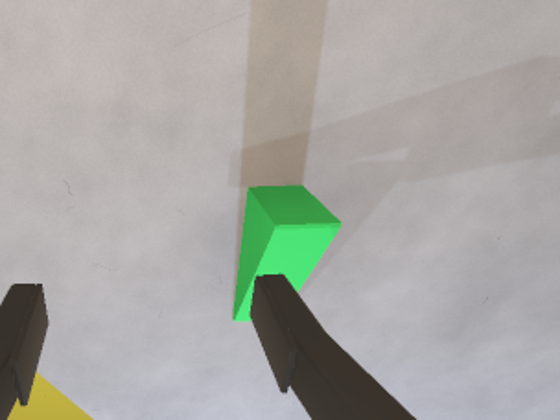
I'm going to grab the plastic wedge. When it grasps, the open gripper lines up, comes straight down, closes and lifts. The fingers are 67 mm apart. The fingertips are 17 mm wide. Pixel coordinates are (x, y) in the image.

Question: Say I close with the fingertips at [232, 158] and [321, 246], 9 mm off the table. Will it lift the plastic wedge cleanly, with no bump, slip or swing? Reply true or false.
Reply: false
